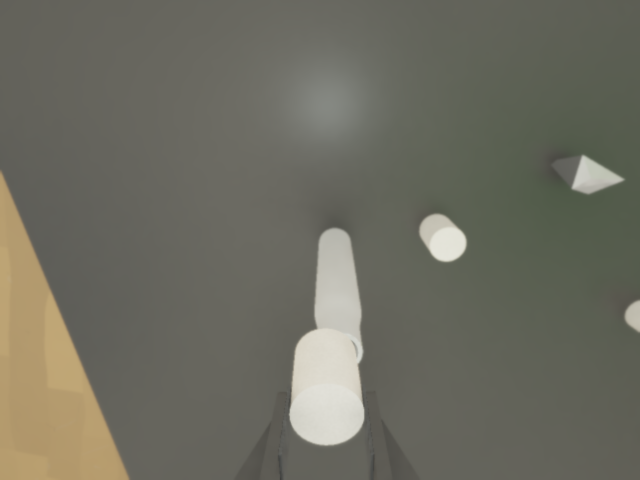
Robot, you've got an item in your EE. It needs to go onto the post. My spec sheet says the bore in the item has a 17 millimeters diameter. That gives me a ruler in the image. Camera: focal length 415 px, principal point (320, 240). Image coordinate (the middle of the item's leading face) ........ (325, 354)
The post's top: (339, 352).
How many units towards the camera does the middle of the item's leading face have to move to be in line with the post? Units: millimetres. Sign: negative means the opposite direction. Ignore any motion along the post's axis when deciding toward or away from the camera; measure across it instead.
-6.5

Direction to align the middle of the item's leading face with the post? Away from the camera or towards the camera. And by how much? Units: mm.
away, 6.5 mm

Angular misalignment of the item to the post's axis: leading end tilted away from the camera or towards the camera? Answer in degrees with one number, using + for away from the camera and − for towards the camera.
0

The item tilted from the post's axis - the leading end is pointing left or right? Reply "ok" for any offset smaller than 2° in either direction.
ok

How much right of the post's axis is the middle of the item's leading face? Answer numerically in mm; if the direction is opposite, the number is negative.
-4.8

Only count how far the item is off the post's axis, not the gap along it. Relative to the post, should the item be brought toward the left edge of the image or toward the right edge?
It should be brought toward the right edge.
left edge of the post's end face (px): (316, 352)
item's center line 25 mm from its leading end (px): (326, 408)
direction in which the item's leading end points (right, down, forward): [0.00, -0.31, 0.95]
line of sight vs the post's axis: 34°
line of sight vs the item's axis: 34°
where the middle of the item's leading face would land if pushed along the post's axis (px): (325, 336)
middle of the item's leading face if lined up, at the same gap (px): (340, 371)
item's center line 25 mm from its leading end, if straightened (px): (324, 409)
